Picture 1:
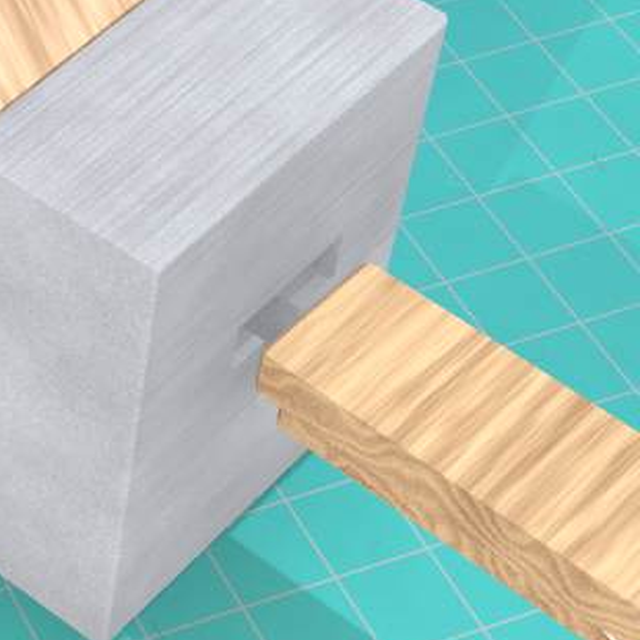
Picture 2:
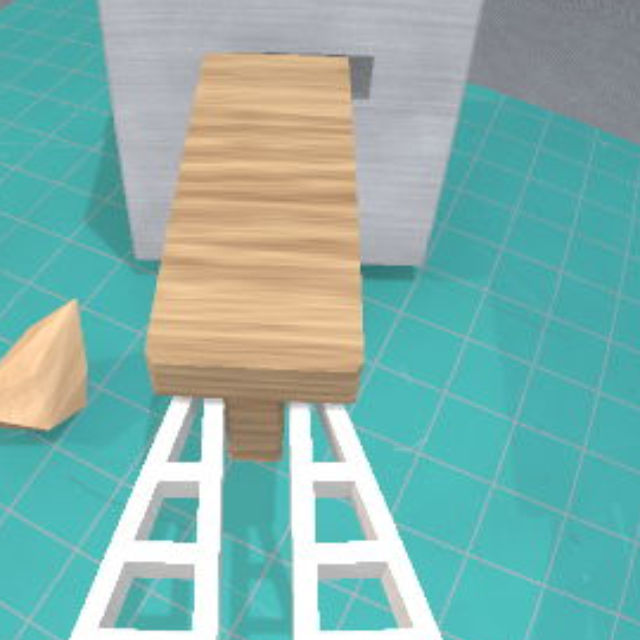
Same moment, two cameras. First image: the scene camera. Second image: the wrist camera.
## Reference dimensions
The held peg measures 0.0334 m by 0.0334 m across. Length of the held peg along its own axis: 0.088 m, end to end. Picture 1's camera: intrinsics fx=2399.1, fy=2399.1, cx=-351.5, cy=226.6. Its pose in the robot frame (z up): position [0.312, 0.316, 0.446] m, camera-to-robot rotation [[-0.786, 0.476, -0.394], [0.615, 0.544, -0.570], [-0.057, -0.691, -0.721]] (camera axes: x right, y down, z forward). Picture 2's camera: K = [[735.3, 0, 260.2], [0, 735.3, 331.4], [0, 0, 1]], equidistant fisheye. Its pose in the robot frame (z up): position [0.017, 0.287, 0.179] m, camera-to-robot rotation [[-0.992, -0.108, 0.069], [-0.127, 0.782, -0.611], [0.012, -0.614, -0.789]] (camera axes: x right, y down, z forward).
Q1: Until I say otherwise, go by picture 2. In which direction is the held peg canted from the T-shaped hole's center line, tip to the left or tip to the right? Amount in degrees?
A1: right, 2 degrees
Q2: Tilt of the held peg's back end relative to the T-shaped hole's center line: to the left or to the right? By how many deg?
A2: left, 2 degrees
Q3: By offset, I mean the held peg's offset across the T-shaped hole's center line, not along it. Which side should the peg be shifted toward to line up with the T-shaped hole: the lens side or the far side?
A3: the far side
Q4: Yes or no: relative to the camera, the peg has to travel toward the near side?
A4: No
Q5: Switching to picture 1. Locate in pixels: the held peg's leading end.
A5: (300, 358)
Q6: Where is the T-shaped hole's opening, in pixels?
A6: (279, 338)
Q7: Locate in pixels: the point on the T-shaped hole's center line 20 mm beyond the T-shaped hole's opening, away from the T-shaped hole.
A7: (362, 389)
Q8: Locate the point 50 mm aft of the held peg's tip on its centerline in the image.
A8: (515, 502)
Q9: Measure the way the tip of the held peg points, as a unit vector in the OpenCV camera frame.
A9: [-0.67, -0.52, 0.53]
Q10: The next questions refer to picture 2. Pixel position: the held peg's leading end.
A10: (275, 108)
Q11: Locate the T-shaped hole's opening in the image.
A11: (300, 110)
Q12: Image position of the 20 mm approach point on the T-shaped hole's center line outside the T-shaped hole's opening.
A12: (301, 157)
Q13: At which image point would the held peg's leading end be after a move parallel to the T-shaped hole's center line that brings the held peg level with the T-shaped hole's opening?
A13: (275, 89)
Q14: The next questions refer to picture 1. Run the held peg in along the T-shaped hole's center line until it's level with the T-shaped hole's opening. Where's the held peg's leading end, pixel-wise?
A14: (264, 335)
